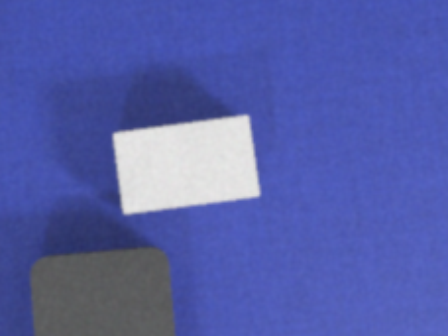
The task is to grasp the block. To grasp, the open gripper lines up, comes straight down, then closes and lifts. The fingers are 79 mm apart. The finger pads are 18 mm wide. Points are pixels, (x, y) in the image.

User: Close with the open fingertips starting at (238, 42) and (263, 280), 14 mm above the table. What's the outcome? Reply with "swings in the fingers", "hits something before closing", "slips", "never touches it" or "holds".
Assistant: holds
